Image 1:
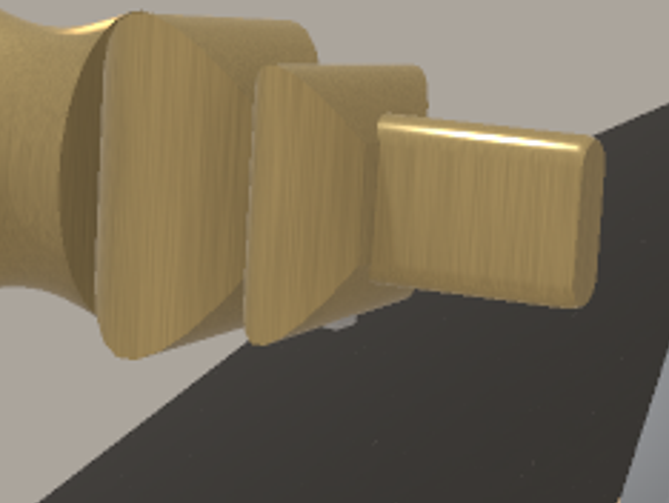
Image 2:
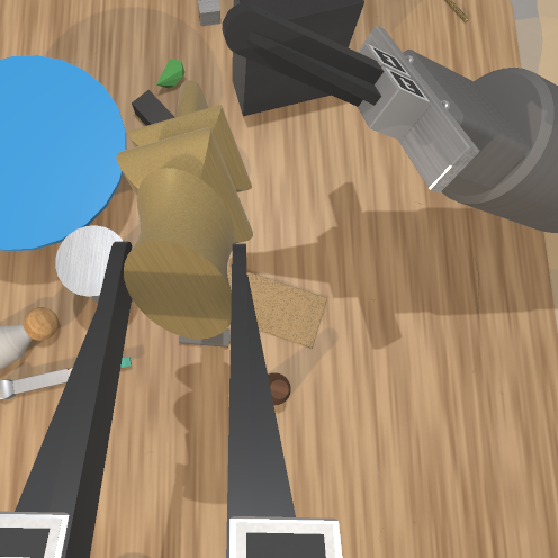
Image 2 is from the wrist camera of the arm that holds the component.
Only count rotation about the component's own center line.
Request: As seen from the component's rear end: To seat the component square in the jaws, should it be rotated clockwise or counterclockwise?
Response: clockwise

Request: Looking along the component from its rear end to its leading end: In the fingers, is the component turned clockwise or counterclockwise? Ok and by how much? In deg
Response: 19° counterclockwise

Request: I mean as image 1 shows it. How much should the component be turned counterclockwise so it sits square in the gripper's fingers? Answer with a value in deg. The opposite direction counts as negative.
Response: 19
